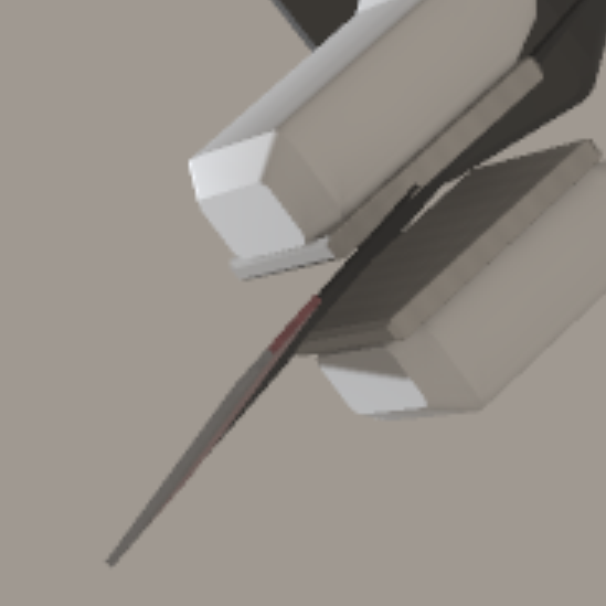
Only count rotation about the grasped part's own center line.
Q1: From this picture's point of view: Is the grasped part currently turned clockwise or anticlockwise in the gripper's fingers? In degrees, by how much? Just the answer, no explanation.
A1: 20 degrees anticlockwise
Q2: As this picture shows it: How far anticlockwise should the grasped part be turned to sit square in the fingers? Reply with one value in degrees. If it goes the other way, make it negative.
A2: -20
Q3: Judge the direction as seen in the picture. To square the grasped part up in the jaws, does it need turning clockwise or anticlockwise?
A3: Clockwise
